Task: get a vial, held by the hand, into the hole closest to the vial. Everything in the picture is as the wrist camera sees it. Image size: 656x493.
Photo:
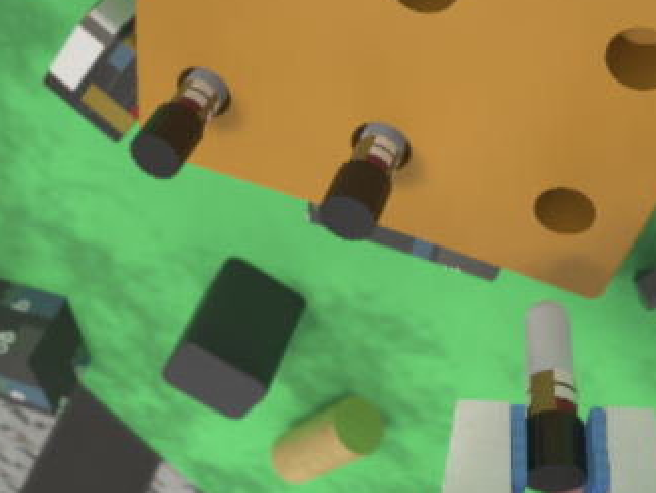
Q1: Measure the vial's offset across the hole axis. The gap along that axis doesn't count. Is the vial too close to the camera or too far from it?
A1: Too far
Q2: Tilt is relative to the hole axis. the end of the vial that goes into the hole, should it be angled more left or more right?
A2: right
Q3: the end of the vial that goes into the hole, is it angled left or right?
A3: left
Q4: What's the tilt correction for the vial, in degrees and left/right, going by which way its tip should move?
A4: 11° right
